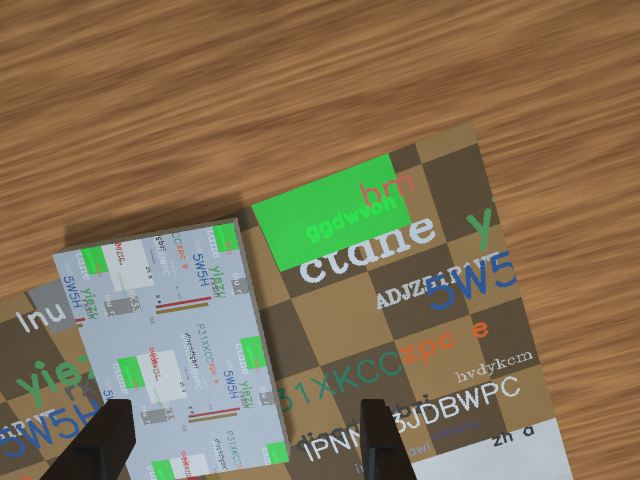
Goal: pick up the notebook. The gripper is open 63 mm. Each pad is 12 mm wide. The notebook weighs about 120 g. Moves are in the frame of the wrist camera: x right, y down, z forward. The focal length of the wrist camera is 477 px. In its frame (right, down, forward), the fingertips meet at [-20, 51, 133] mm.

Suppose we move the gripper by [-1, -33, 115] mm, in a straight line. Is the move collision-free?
No.

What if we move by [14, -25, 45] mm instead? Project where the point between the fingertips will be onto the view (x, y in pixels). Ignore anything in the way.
[302, 307]

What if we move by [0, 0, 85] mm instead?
[275, 350]
